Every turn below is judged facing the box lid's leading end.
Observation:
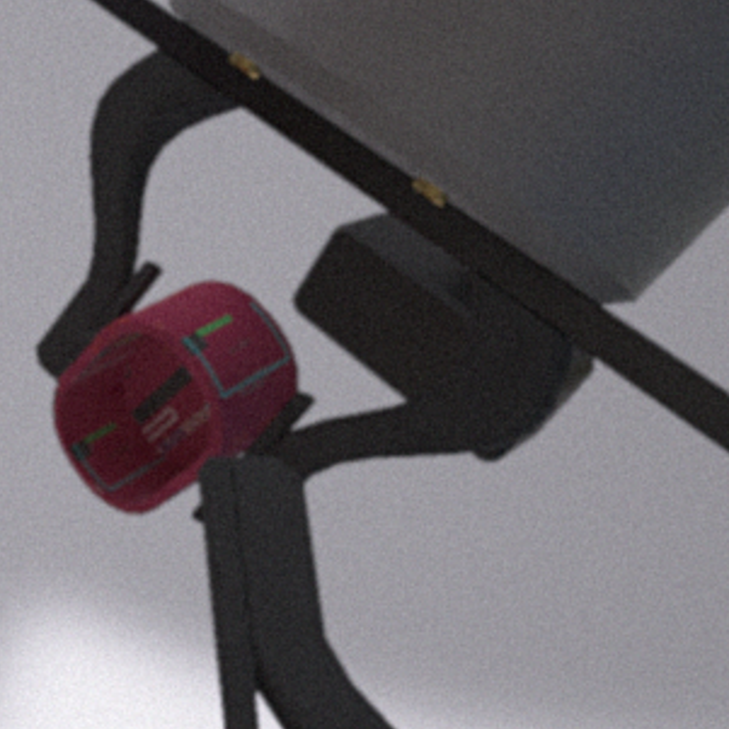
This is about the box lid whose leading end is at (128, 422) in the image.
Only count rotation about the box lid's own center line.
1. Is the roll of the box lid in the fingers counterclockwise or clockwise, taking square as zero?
Clockwise

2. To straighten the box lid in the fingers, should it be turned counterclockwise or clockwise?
Counterclockwise
